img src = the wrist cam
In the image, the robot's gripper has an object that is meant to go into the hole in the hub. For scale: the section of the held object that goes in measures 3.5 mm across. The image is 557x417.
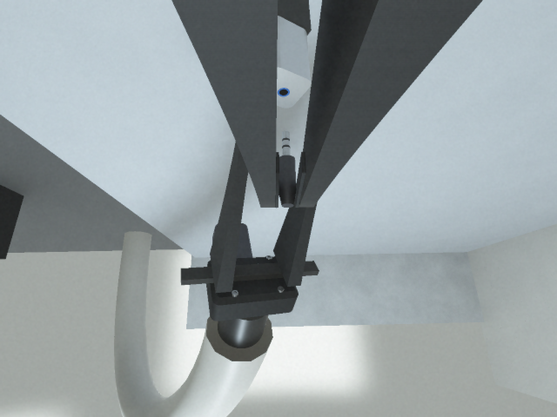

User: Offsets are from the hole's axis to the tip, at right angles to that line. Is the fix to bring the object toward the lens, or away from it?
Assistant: Away from the lens, 3 mm.
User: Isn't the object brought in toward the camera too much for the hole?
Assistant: Yes
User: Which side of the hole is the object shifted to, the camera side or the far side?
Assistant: The camera side, 3 mm.
